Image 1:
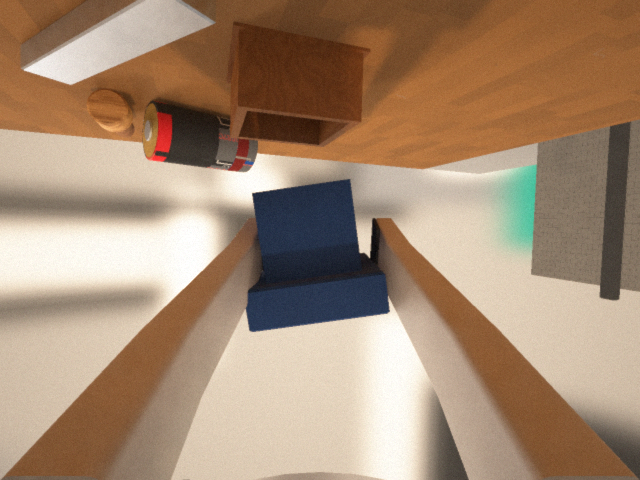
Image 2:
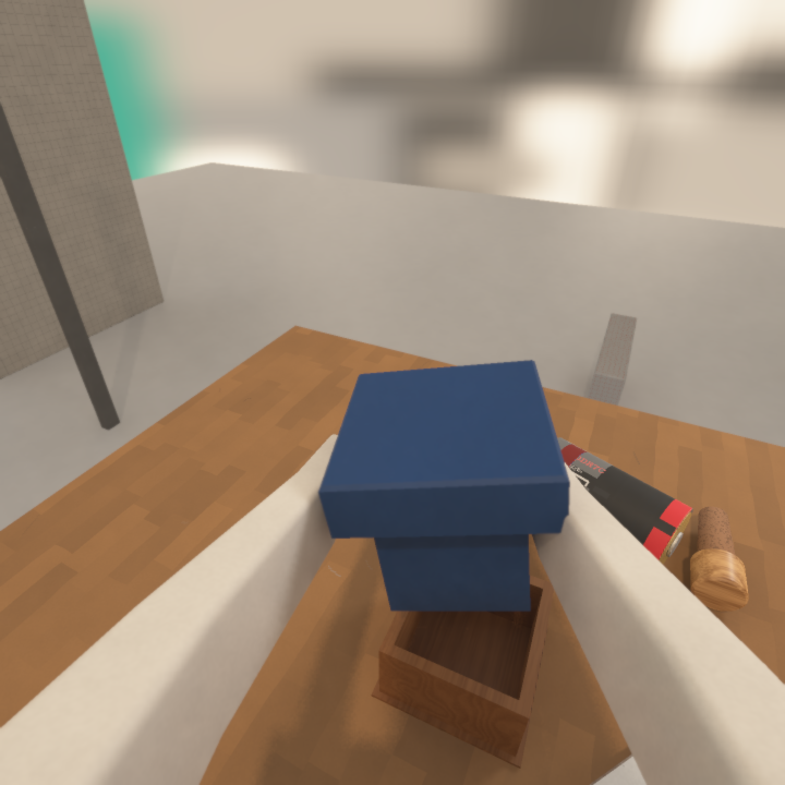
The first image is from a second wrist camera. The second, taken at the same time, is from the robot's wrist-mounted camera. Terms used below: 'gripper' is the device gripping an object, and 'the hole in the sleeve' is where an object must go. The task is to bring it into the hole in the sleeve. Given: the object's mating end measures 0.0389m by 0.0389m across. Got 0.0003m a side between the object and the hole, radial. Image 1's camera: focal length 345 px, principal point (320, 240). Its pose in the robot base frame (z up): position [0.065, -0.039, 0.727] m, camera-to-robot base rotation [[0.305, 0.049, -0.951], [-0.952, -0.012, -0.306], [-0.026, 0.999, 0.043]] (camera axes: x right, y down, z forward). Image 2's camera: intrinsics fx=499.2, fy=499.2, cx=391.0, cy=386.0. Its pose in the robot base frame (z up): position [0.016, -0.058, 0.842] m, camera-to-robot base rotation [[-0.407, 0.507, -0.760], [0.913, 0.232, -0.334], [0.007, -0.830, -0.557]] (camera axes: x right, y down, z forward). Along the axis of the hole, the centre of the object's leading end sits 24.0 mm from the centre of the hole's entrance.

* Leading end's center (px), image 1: (303, 188)
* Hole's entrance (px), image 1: (289, 130)
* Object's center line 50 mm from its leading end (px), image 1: (318, 296)
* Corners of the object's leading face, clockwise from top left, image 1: (251, 192), (350, 178), (343, 184), (266, 195)
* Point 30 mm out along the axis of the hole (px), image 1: (287, 200)
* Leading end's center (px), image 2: (458, 556)
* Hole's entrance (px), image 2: (472, 615)
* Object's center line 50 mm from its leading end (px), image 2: (442, 424)
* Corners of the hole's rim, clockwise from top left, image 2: (436, 550), (543, 588), (519, 700), (393, 644)
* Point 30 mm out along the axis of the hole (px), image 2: (482, 557)
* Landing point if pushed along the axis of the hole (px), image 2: (452, 601)
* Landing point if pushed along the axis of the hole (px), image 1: (304, 133)
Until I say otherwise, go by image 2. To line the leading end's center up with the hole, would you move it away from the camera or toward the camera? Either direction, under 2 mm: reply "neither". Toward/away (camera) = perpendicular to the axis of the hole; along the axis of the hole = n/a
Toward
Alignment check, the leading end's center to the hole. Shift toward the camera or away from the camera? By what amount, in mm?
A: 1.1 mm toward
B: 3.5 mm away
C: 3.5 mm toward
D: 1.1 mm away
C
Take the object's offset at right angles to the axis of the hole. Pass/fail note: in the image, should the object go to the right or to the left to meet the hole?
To the right
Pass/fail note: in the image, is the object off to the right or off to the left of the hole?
Off to the left
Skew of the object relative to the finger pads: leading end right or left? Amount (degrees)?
Right, 8°
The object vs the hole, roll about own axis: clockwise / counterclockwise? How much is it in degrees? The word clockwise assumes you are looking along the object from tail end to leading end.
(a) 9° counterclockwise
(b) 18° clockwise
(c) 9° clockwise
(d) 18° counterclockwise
d
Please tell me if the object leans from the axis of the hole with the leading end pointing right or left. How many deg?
Right, 10°
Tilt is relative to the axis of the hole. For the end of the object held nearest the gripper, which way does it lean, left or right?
left
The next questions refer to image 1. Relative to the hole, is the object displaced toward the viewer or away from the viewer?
Away from the viewer
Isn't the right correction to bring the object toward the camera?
Yes
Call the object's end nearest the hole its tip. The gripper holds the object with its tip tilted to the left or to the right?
The tip is tilted to the left.
